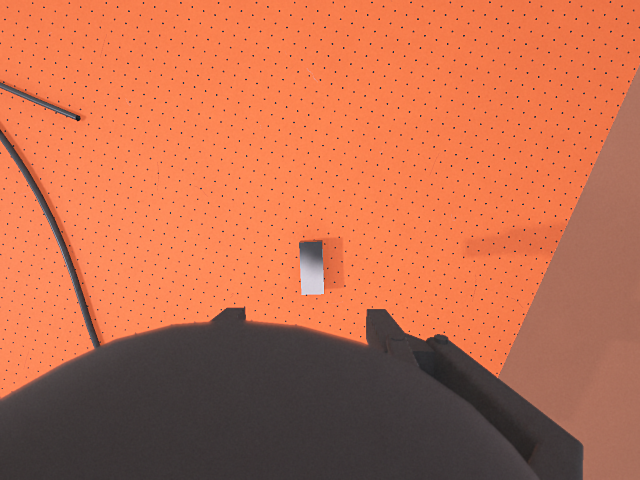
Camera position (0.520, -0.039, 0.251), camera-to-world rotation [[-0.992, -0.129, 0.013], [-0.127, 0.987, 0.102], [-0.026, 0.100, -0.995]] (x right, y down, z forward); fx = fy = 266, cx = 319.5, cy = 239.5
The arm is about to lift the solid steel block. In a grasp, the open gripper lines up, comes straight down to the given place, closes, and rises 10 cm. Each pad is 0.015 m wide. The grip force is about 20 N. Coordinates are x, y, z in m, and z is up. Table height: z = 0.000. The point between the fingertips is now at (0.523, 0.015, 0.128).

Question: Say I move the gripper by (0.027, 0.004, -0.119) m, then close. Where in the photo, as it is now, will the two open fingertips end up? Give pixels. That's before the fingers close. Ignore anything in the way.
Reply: (255, 270) and (317, 270)

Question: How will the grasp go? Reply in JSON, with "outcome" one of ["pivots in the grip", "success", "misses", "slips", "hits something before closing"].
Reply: {"outcome": "hits something before closing"}

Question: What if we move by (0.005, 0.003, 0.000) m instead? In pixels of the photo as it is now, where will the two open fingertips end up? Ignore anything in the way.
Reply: (235, 327) and (355, 329)

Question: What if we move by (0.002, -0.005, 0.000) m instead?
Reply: (242, 312) and (362, 314)

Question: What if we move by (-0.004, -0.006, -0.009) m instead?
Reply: (260, 305) and (373, 306)

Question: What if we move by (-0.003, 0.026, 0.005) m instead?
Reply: (244, 379) and (366, 382)
